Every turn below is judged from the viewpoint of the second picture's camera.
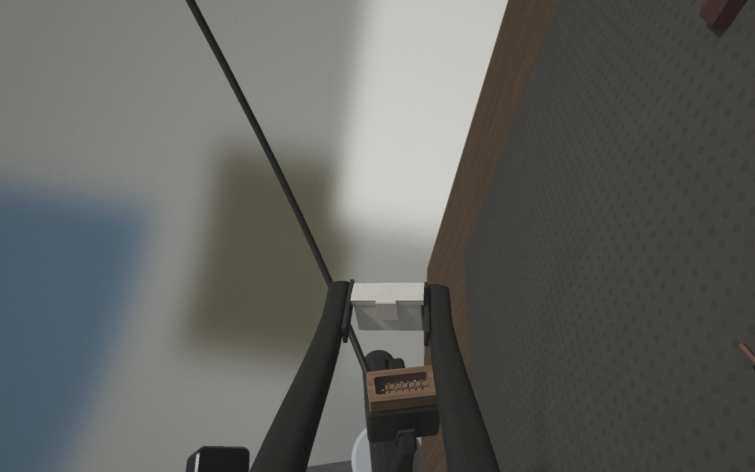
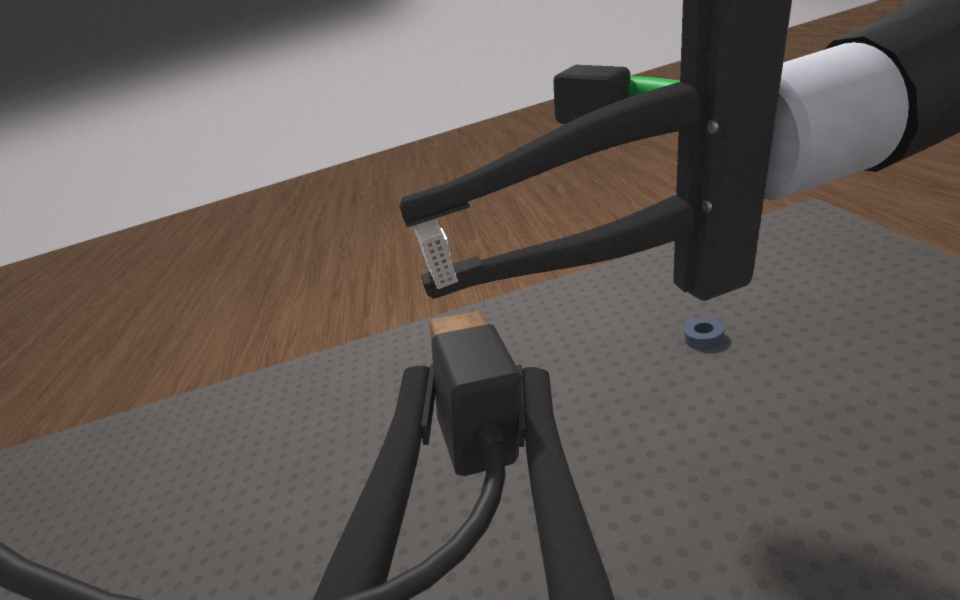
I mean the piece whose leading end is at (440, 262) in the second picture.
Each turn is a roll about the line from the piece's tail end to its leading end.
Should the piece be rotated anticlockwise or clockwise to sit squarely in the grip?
Clockwise
